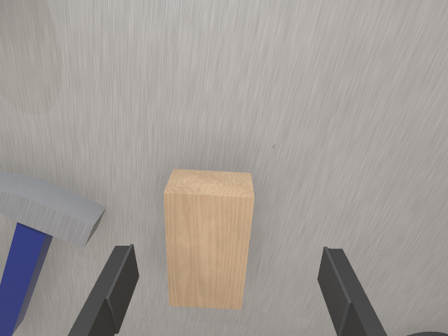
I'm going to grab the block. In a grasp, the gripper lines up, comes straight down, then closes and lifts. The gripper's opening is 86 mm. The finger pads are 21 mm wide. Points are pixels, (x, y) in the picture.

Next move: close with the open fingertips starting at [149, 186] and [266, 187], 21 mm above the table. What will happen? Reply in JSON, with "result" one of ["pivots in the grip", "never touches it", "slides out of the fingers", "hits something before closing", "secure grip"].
{"result": "secure grip"}
